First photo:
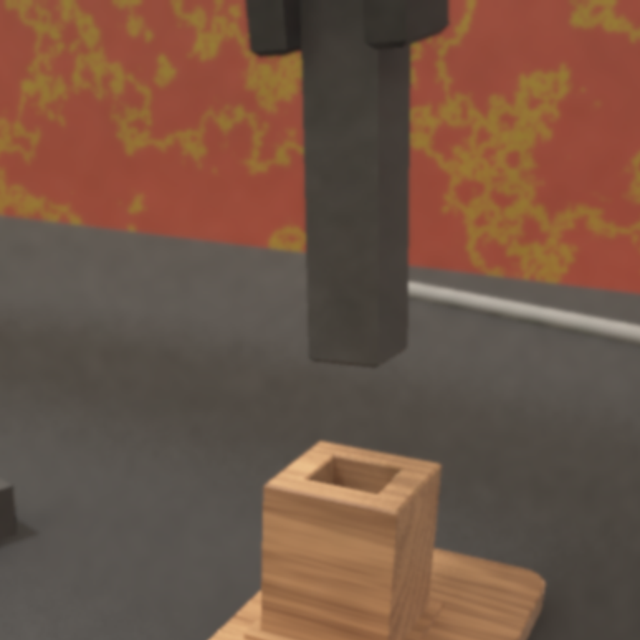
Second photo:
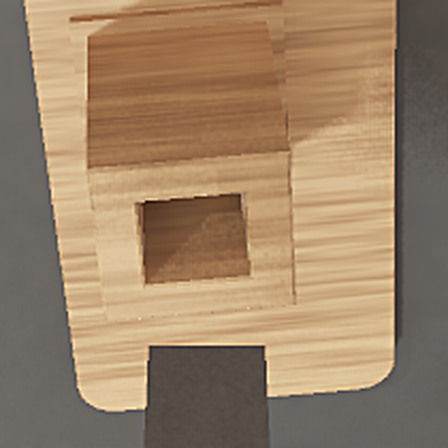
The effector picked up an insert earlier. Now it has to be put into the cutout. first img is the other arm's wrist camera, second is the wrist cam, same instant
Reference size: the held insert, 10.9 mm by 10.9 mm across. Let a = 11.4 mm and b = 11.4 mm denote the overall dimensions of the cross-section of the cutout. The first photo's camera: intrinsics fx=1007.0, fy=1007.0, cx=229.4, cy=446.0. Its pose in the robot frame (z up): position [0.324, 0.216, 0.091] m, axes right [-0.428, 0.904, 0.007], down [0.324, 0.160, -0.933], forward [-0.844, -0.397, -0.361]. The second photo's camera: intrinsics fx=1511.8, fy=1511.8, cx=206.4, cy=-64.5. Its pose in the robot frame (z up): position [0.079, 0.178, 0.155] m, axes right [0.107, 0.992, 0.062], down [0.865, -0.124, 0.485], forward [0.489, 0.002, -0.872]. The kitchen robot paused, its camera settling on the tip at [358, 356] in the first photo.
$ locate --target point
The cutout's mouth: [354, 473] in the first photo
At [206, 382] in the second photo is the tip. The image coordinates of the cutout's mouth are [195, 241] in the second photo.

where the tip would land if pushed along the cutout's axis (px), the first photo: [352, 476]
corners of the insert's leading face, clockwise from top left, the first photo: [314, 361], [343, 346], [402, 352], [375, 368]
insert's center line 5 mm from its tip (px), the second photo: [206, 423]
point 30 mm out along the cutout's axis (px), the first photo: [365, 280]
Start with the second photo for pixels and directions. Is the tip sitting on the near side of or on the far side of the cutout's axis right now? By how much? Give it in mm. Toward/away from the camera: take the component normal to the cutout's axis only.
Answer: far side, 1.2 mm
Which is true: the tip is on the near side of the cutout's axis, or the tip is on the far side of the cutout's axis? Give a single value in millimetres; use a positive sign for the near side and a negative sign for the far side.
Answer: -1.2
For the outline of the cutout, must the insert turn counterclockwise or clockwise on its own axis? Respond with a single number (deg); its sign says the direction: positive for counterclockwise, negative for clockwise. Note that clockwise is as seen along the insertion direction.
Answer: 3.4
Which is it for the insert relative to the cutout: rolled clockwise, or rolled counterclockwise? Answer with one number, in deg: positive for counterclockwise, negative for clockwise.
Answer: -3.4
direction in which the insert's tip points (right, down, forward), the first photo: [0.05, 0.94, 0.34]
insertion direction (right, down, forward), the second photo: [-0.06, -0.49, 0.87]
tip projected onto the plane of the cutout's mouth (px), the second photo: [195, 249]
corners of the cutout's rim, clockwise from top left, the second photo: [136, 203], [246, 194], [251, 277], [145, 286]
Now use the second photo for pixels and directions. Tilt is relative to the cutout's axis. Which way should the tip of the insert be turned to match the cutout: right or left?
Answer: Left
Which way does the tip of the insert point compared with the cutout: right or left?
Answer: Right
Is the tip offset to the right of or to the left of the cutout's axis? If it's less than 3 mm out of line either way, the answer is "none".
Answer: none
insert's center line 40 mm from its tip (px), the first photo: [356, 65]
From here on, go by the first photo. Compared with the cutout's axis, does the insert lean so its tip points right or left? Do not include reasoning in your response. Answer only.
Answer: right
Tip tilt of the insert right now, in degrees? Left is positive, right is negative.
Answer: -3.4°
